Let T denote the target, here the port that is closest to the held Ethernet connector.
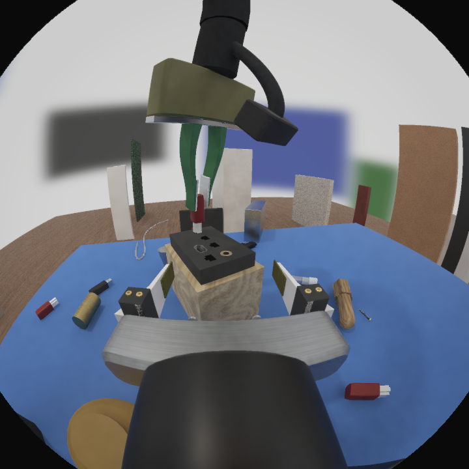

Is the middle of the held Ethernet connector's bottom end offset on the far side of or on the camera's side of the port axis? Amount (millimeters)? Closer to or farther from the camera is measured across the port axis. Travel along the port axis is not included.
Unclear from this view: probably between 6.0 mm to the camera's side and 10.0 mm to the far side. A closer look or another angle would help.
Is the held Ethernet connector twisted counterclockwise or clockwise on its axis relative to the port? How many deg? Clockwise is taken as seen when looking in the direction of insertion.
Unclear from this view: somewhere between 22 degrees clockwise and 32 degrees counterclockwise. I'd look again from closer, or from another side.
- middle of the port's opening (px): (197, 232)
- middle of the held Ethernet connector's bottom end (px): (197, 231)
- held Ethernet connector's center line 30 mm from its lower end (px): (197, 210)
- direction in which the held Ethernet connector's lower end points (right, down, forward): [-0.05, 0.92, 0.40]
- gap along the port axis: 0.5 mm
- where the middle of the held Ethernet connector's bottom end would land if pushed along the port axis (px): (197, 232)
